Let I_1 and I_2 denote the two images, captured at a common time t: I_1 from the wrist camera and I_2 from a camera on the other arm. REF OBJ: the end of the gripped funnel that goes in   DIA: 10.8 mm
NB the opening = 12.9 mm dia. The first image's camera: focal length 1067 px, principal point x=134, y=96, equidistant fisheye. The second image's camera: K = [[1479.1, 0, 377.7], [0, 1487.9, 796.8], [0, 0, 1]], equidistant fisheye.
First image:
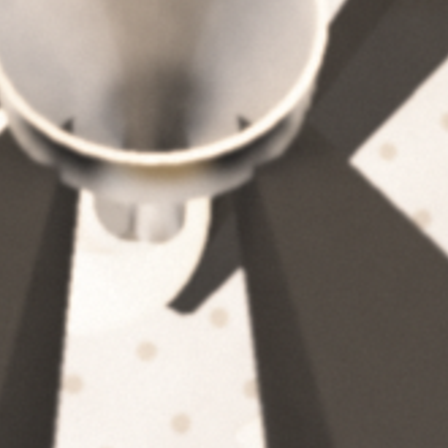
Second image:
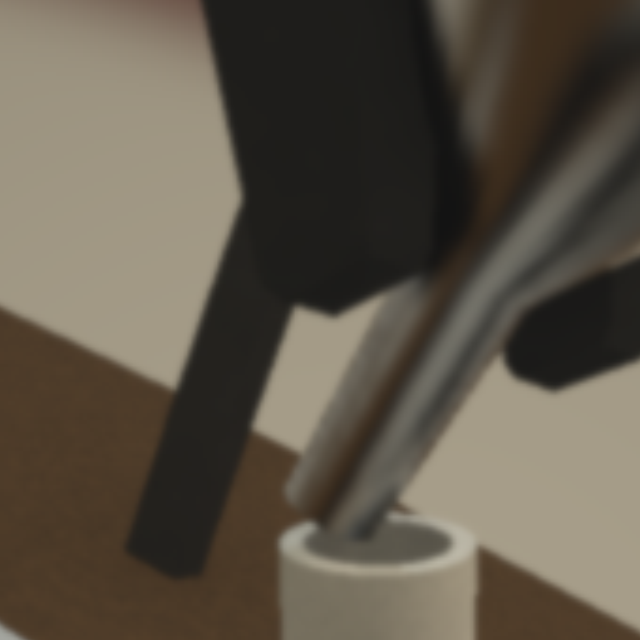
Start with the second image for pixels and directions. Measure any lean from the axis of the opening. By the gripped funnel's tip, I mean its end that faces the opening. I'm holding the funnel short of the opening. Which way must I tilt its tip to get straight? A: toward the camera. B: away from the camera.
A
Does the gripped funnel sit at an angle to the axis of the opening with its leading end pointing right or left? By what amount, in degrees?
29 degrees left
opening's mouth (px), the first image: x=132, y=199
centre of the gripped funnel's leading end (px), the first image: x=157, y=217
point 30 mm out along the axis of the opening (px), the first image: x=211, y=189
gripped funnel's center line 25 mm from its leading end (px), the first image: x=155, y=141
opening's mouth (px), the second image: x=378, y=541
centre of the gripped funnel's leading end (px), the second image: x=329, y=511
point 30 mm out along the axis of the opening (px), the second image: x=378, y=185
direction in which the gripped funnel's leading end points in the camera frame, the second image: [-0.48, 0.72, 0.50]
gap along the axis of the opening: 3 mm
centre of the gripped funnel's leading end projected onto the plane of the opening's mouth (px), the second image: x=330, y=539
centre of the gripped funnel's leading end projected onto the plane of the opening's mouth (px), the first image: x=151, y=218
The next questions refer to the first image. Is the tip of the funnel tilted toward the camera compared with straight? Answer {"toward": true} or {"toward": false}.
{"toward": false}
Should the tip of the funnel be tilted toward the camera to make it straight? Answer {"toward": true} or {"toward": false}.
{"toward": true}
